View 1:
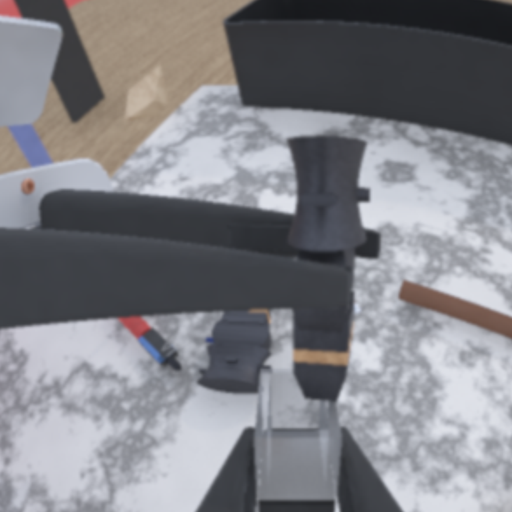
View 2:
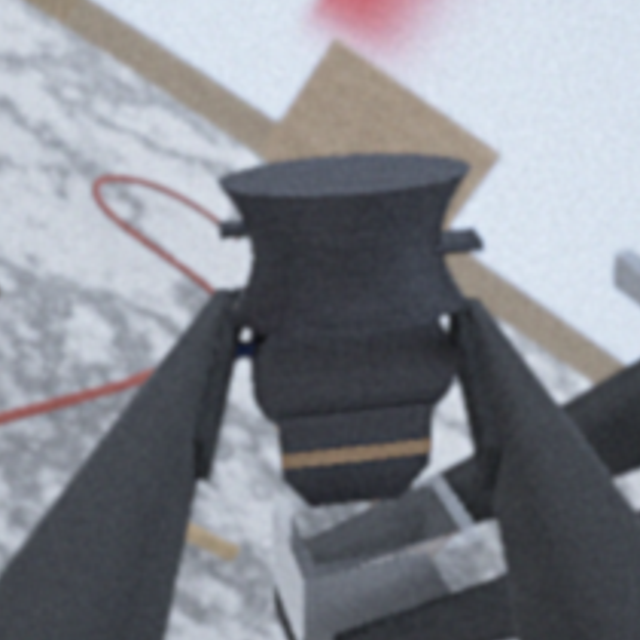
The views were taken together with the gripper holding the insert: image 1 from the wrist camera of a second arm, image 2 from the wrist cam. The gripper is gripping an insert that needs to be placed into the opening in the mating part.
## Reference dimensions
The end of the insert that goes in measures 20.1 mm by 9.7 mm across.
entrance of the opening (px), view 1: (296, 399)
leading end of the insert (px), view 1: (324, 385)
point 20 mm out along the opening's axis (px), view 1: (297, 305)
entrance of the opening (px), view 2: (376, 523)
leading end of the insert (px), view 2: (352, 489)
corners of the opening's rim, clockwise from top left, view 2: (291, 512), (431, 484), (463, 532), (314, 566)
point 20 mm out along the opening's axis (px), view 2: (386, 406)
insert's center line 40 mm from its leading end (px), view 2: (347, 230)
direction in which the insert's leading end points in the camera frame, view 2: [0.04, 0.91, 0.41]
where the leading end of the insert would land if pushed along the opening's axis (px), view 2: (352, 500)
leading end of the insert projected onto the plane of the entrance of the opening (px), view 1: (324, 394)

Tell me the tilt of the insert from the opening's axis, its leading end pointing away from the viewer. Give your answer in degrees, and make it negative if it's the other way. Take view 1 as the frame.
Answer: -4

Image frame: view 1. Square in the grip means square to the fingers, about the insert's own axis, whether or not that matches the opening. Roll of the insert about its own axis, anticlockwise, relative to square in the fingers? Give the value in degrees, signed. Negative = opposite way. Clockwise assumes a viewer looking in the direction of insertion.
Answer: +8

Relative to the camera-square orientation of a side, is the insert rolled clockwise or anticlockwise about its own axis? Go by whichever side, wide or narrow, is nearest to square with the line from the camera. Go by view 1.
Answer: clockwise

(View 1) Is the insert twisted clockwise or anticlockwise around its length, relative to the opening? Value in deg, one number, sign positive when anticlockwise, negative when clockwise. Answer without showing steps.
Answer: -11

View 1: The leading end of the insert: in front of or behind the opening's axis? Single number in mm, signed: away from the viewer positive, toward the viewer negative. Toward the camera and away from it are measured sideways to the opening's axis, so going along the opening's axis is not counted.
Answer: +2.0

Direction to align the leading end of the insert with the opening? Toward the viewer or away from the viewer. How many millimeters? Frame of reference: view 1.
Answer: toward, 2.0 mm
